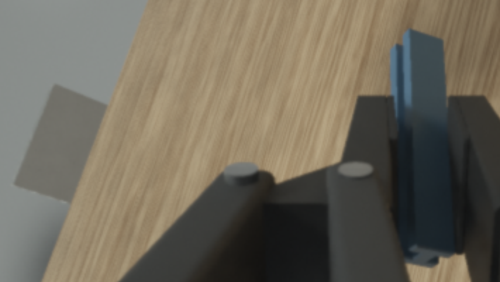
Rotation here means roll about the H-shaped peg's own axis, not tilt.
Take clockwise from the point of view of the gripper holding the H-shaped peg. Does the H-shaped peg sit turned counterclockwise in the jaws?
No
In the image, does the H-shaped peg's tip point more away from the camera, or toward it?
Away
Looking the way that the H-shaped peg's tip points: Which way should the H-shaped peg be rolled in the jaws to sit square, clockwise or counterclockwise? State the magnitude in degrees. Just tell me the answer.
Counterclockwise, 27.1°
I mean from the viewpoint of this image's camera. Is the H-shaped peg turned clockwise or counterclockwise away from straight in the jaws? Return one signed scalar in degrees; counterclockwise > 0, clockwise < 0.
-27.1
